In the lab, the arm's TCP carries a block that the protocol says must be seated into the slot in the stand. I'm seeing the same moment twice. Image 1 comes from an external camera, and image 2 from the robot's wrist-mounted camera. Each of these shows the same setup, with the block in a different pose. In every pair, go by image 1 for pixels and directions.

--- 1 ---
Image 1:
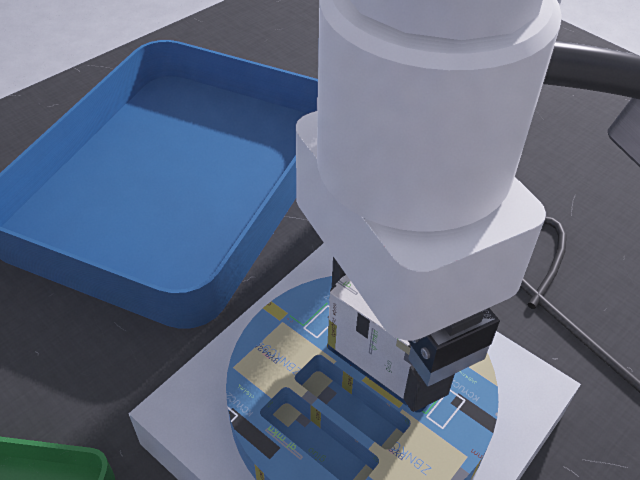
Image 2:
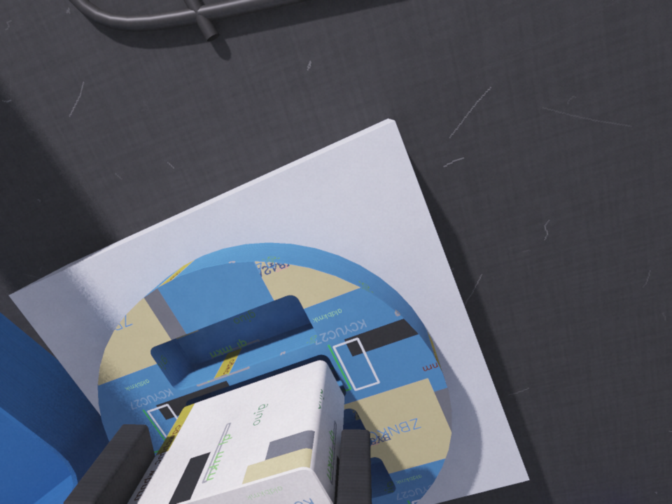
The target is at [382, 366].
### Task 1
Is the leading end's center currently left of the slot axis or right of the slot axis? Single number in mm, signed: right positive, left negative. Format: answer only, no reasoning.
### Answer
-0.1

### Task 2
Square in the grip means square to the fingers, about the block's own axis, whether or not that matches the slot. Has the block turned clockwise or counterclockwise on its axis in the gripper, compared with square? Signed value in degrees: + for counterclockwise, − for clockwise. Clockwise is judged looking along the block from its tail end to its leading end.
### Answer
22

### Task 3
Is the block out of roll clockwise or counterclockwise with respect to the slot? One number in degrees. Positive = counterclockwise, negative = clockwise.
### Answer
0

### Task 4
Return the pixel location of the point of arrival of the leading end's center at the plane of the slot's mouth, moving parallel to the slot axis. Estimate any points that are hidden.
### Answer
[382, 366]

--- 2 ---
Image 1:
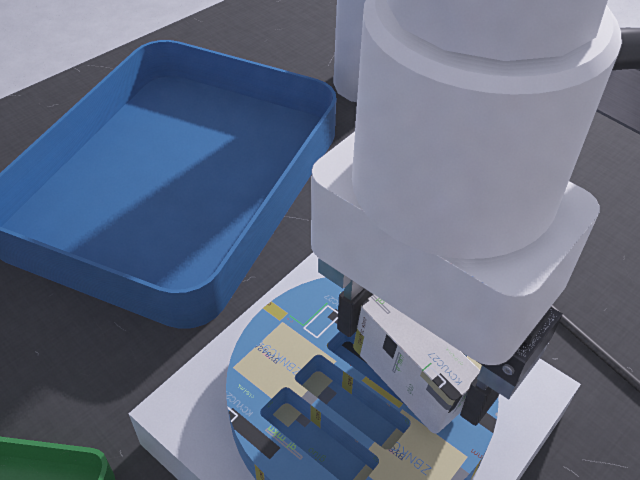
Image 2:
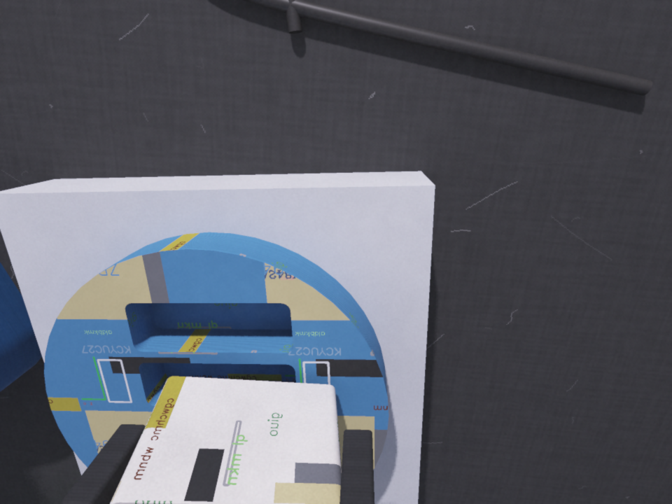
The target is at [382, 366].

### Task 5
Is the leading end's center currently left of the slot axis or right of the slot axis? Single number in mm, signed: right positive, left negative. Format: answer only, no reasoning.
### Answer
12.4

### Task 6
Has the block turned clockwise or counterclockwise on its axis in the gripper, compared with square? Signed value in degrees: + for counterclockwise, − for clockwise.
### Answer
-9

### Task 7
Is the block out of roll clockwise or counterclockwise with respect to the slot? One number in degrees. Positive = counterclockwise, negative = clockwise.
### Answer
-9

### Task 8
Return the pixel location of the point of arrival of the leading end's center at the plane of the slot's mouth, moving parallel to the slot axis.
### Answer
[404, 384]

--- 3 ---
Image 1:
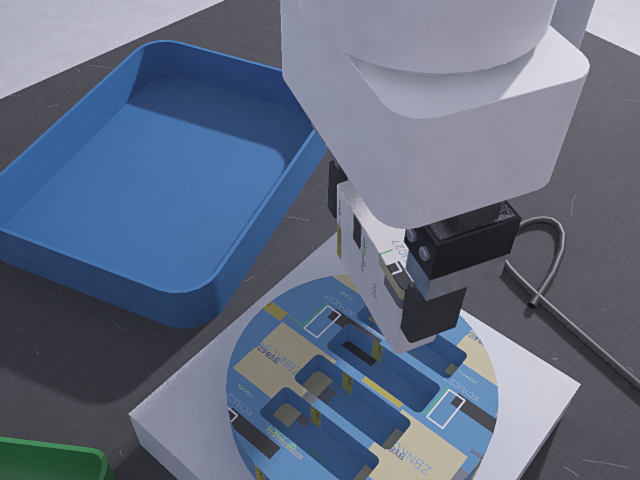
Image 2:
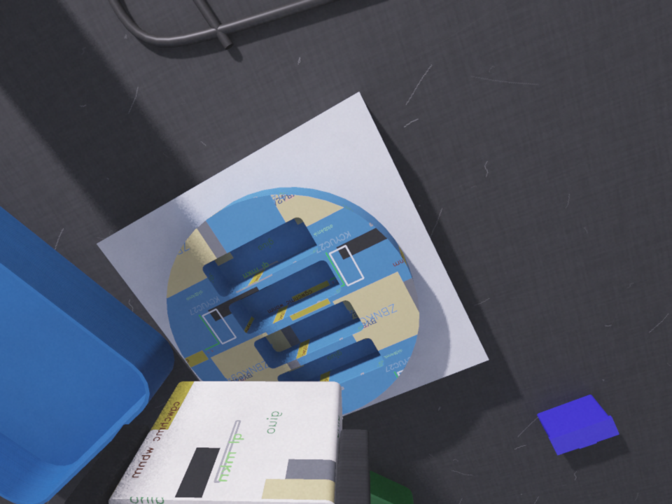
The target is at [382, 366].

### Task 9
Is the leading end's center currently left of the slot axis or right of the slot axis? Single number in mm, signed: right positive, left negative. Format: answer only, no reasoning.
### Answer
-4.1

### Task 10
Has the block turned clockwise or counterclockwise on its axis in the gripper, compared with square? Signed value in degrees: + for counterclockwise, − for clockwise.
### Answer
0

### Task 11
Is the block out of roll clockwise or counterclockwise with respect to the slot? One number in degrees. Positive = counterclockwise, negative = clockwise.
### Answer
-27

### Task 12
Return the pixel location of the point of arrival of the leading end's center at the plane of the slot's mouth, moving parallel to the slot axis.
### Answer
[372, 377]

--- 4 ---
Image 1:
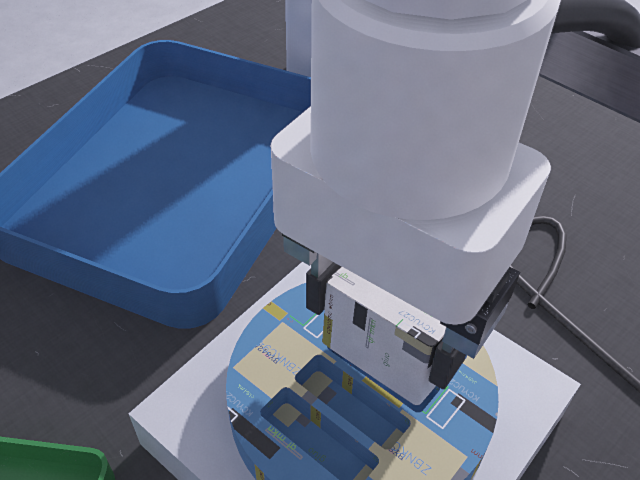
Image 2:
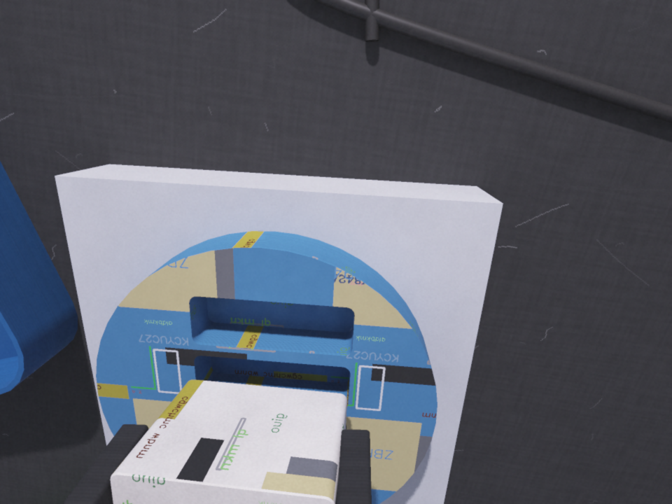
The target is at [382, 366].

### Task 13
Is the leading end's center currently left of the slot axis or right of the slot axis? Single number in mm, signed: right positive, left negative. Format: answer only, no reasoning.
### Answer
-2.1

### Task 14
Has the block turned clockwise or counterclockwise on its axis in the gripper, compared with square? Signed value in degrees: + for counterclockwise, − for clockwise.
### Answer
-4

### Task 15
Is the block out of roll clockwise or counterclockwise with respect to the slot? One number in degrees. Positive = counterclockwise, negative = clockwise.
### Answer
1

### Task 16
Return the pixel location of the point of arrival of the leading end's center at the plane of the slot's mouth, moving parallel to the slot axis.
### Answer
[377, 371]
